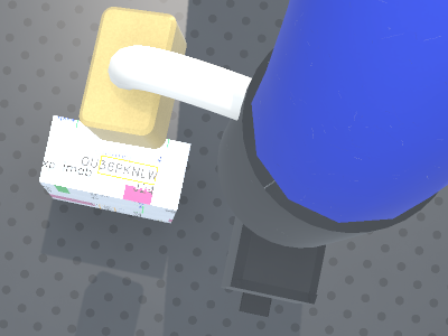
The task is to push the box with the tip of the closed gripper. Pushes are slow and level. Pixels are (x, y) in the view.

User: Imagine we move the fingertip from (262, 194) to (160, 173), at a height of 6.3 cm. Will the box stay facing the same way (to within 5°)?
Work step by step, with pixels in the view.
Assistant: In the view, it goes mostly left.
The center of mass is at (116, 173). Projected to the push's height, it's at (115, 165).
The push's line passes through the center of mass.
Pushing left, through the center of mass, slides it with almost no turn.
Answer: Yes.
